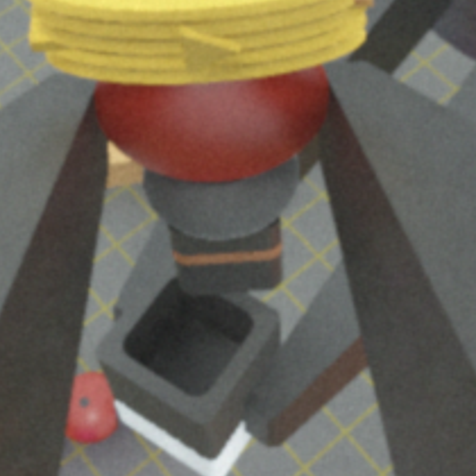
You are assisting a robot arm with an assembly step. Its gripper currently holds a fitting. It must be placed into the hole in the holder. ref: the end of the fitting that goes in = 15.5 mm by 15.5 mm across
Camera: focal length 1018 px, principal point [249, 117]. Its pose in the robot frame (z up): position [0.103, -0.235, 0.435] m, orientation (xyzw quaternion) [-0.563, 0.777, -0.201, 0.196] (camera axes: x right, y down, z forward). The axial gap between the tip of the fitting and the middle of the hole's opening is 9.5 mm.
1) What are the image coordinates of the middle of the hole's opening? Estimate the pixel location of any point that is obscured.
[188, 333]
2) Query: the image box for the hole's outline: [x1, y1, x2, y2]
[115, 269, 260, 403]
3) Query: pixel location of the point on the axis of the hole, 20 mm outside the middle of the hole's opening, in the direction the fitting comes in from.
[175, 273]
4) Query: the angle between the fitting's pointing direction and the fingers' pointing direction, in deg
56.8
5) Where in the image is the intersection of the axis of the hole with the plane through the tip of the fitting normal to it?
[182, 306]
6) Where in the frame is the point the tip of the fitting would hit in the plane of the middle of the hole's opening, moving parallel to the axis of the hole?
[233, 278]
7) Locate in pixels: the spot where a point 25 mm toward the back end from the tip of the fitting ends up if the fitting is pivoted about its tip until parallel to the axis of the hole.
[219, 157]
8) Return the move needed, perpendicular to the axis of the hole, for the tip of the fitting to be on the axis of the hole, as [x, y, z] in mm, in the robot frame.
[-7.1, 9.3, 0.9]
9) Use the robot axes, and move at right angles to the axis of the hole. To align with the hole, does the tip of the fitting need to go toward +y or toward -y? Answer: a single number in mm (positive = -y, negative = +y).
-9.3
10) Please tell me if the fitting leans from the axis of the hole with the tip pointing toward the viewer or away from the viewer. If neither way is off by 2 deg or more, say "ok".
ok
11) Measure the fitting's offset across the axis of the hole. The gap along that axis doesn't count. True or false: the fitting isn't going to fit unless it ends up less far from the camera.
True
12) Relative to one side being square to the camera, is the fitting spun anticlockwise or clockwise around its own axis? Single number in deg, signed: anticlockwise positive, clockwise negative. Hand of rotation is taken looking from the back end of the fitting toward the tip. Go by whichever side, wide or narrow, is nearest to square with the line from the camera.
-3.8
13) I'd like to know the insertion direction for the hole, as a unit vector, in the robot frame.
[-0.06, 0.05, -1.00]
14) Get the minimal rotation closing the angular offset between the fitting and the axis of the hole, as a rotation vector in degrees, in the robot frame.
[0, 0, 0]
